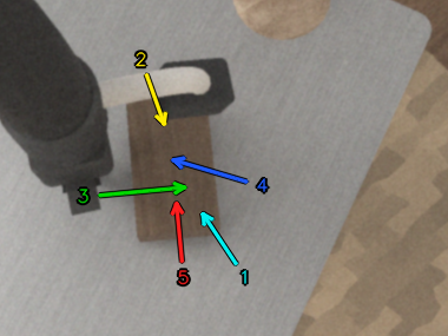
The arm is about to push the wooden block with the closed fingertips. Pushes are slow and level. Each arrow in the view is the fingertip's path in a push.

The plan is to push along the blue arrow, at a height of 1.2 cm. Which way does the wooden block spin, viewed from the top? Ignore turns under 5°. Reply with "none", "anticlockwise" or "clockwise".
anticlockwise
